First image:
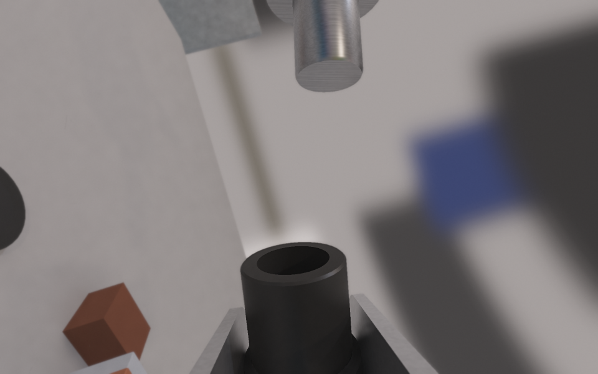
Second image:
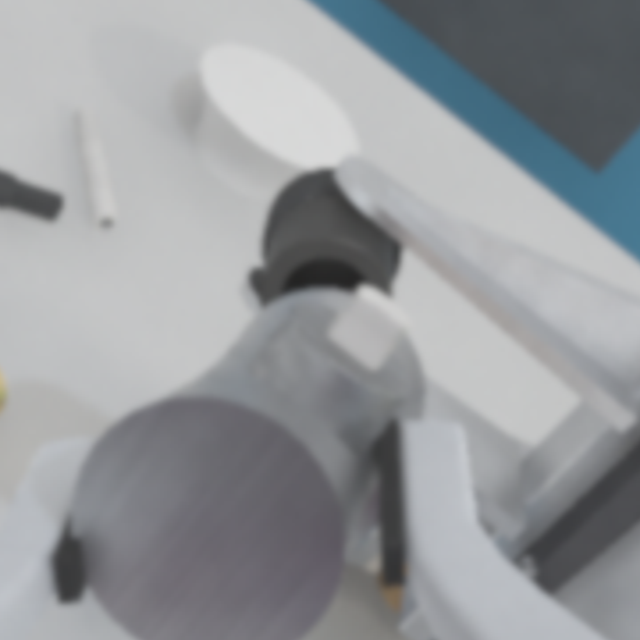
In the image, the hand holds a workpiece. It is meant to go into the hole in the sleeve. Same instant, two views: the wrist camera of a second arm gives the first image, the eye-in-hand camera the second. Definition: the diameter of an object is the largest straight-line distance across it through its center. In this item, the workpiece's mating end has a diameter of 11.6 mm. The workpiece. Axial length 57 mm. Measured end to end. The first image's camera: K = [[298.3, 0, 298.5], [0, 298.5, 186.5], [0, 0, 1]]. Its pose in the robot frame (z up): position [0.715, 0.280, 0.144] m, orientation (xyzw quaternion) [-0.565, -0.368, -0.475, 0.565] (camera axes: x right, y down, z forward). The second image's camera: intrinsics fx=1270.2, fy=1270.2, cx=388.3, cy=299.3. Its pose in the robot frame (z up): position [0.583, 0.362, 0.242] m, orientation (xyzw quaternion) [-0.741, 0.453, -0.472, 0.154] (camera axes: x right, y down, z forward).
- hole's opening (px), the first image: [293, 258]
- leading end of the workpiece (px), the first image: [329, 77]
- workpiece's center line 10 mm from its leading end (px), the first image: [326, 24]
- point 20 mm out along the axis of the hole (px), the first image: [282, 148]
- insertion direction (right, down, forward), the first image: [0.09, 0.99, 0.14]
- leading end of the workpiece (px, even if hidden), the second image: [356, 352]
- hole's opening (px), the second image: [326, 300]
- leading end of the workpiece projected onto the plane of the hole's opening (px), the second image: [361, 251]
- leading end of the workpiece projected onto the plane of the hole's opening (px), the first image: [341, 251]
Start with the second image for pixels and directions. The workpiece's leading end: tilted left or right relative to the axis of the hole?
right
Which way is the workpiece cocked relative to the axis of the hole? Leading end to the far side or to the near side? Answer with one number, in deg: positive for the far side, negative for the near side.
12
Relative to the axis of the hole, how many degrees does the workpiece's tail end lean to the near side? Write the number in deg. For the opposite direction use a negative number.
12
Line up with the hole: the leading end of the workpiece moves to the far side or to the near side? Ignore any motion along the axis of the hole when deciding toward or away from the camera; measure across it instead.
far side
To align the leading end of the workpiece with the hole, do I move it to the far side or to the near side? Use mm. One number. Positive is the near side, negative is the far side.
-8.0
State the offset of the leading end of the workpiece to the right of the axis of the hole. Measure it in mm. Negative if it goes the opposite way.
4.4
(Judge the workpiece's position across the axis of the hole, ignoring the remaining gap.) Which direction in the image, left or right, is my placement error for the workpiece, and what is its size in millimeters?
Right, 4.4 mm
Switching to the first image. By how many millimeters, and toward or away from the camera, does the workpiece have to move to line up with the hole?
1.6 mm toward the camera.
